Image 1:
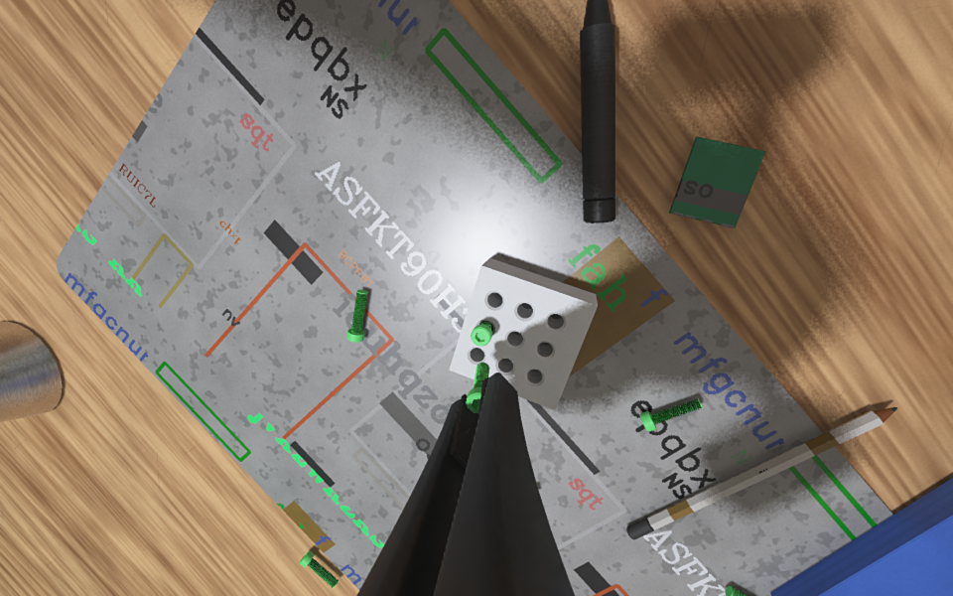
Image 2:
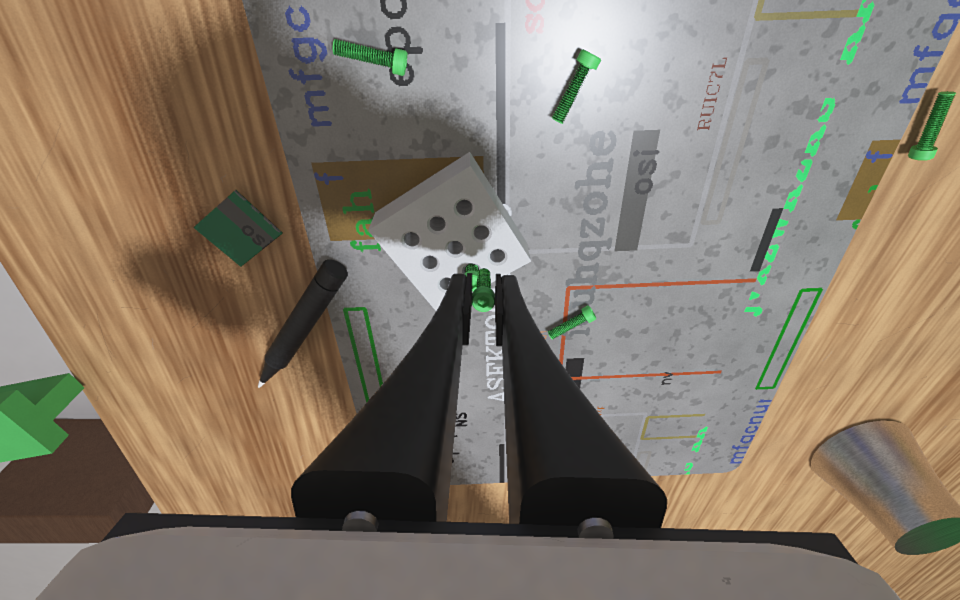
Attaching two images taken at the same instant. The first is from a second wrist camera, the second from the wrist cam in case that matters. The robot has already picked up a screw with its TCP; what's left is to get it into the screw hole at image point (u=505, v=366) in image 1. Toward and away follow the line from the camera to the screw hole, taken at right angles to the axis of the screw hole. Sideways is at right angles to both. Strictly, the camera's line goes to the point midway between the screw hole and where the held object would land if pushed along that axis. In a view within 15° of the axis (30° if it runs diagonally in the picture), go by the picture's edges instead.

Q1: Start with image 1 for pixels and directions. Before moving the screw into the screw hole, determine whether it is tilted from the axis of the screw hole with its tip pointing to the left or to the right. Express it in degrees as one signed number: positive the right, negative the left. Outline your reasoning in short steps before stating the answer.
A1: Tip at (483, 367)
20 mm back along its center line: (479, 392)
If it were straight, that would be at (472, 388)
The difference has a component of 8.0 px to the right
At about 2.54 px/mm, that's 8.0 / 2.54 = 3.1 mm
Its rear end leans asin(3.1 / 20) = 9° that way, so its tip points to the left
Answer: -9

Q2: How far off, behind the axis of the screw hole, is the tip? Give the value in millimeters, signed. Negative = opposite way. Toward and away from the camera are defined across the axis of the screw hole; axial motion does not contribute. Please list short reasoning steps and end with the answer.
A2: Image 1: tip at (483, 367), screw hole at (505, 366)
Image 2: tip at (484, 273), screw hole at (481, 233)
Let g be the gap along the axis, d the offset away from image 1's camera, and s the offset to the right in image 1
s ≈ -9.1 mm
In image 1 it looks 4.1 mm out along the axis: 0.43 g + 0.9 d + 0.05 s = 4.1
In image 2 it looks 17.7 mm out along the axis: 0.44 g - 0.36 d - 0.82 s = 17.7
Solving: g = 19.7 mm, d = -4.4 mm
Answer: -4.4
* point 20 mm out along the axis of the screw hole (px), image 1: (498, 384)
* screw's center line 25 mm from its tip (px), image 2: (483, 298)
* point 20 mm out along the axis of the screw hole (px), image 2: (483, 254)
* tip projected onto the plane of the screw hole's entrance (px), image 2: (482, 252)
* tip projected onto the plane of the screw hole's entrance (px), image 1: (491, 351)
